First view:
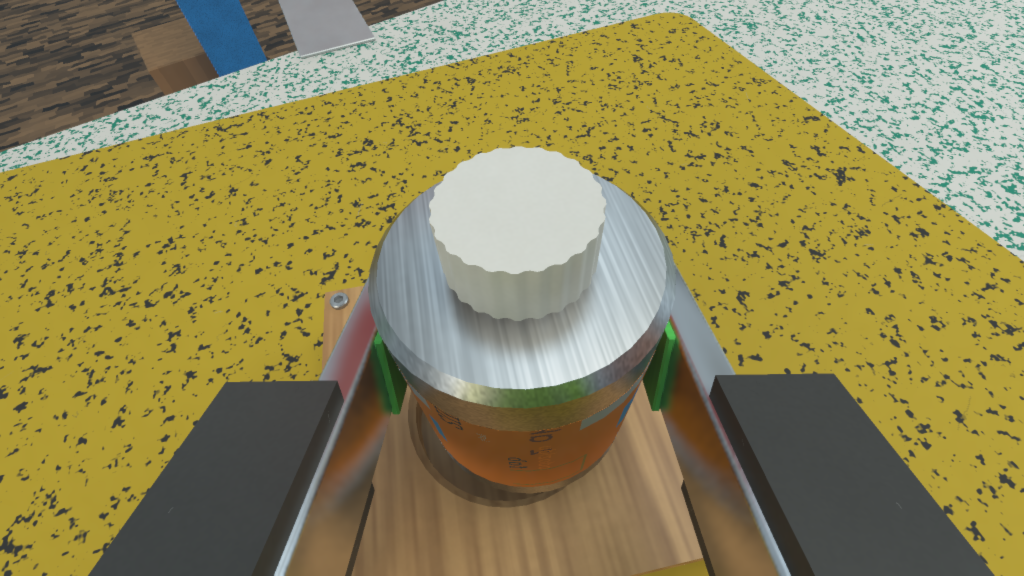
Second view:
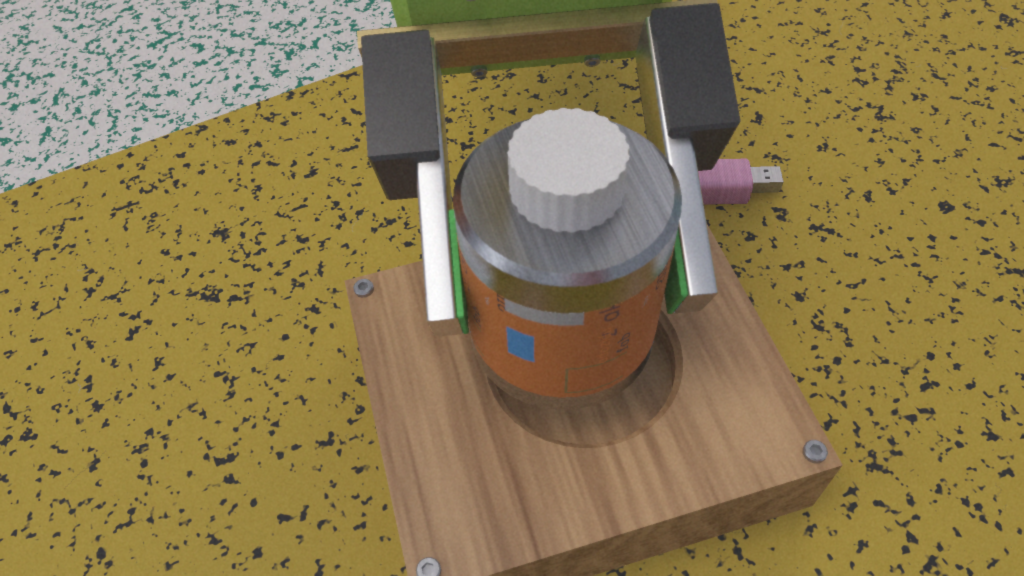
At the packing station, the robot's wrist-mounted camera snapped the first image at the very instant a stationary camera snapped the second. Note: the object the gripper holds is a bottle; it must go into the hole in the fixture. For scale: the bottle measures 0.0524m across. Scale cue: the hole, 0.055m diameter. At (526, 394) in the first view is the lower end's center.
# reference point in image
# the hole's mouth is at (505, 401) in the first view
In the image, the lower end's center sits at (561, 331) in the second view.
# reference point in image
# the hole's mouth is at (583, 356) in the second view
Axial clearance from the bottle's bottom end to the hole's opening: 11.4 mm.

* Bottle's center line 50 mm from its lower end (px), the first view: (521, 292)
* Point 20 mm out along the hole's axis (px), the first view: (502, 373)
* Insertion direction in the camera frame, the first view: [0.03, 0.58, 0.82]
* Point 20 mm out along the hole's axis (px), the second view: (585, 320)
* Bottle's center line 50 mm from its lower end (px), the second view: (565, 219)
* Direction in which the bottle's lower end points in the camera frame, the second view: [0.03, 0.58, 0.82]
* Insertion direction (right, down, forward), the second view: [0.04, 0.57, 0.82]
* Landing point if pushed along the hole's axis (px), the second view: (561, 351)
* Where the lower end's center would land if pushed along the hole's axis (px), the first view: (526, 408)
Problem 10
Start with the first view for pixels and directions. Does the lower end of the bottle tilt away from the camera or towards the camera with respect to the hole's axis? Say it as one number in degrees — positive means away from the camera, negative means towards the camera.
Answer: 0
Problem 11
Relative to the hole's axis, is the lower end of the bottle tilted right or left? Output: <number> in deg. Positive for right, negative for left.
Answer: 1
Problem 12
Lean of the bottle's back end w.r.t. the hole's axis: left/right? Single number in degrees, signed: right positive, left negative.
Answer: -1
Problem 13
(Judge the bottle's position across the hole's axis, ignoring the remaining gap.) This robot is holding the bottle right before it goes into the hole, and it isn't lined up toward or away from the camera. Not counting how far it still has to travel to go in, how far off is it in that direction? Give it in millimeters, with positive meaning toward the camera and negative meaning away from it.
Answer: +2.8 mm
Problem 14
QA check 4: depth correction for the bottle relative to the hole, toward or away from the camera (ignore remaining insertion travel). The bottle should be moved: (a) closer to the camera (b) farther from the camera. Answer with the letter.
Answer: b
